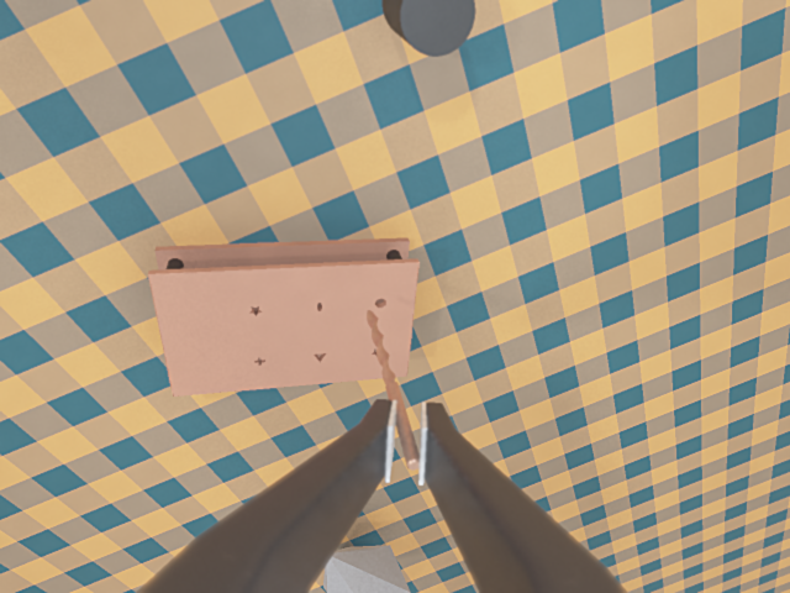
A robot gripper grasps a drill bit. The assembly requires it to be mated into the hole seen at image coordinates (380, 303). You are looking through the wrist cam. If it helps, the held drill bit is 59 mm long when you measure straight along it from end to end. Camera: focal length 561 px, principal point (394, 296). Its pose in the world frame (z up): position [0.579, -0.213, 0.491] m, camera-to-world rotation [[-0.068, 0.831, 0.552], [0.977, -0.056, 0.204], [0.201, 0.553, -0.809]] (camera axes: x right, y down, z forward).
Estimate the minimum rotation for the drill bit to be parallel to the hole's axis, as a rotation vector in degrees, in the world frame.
[0, 0, 0]

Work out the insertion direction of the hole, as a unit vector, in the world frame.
[0.00, 0.00, -1.00]

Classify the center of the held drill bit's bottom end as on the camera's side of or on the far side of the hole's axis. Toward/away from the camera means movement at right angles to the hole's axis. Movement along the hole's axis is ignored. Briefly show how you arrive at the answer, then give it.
Leading end at (371, 313), hole at (380, 303)
Gap along the axis ≈ 13.5 mm
Pushed straight in, it lands at (364, 289)
Its miss has a component of 17.7 px towards the camera
Scale that way ≈ 2.45 px/mm
Offset = 17.7 / 2.45 = 7.2 mm
Answer: Camera's side

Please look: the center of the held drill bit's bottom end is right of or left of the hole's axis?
Left

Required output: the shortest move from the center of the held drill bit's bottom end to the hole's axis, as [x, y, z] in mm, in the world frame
[5.8, 5.8, 0.0]

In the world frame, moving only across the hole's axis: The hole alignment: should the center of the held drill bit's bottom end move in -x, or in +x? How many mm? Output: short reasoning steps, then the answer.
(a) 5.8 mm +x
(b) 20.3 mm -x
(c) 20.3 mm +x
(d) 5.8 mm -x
Move right ≈ 3.9 mm, along [-0.29, 0.96, 0.00]
Move away from the camera ≈ 7.2 mm, along [0.96, 0.29, 0.00]
x: 3.9 × -0.29 + 7.2 × 0.96 = 5.8 mm
Answer: a

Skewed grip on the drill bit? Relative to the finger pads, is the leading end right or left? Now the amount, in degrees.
15 degrees left

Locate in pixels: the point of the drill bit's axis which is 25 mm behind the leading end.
(386, 366)

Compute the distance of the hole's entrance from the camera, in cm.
18.9 cm
